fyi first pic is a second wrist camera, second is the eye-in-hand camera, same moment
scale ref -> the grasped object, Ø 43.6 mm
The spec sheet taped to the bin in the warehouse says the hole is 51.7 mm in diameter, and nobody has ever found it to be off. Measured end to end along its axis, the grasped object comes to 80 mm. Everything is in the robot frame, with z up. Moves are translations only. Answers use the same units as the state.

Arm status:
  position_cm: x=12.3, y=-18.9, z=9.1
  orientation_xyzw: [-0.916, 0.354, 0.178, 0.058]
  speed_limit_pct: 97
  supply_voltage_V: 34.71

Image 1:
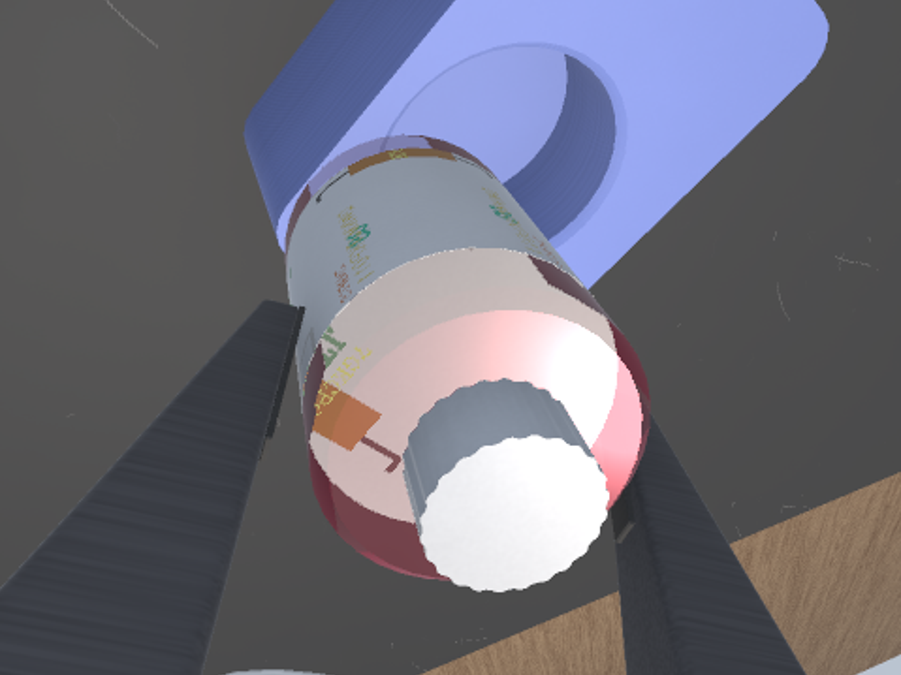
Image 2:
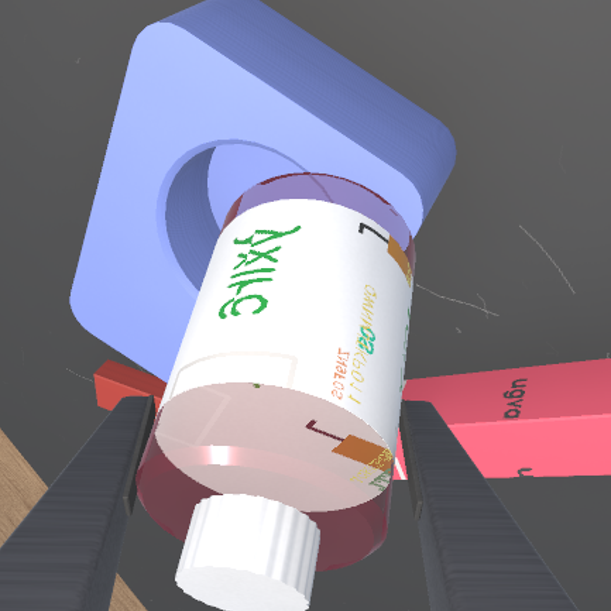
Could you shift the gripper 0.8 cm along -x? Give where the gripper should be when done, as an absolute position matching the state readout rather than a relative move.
x=11.5, y=-18.9, z=9.1
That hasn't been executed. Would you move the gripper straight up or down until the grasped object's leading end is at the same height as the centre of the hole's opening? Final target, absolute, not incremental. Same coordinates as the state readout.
x=12.3, y=-18.9, z=7.8
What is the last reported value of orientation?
[-0.916, 0.354, 0.178, 0.058]
